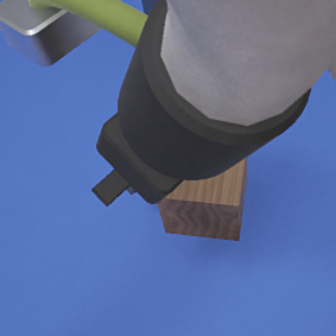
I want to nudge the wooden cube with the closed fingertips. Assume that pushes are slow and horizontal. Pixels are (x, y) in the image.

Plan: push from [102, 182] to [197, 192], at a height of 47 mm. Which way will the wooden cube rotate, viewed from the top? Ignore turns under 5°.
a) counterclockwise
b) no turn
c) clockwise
a
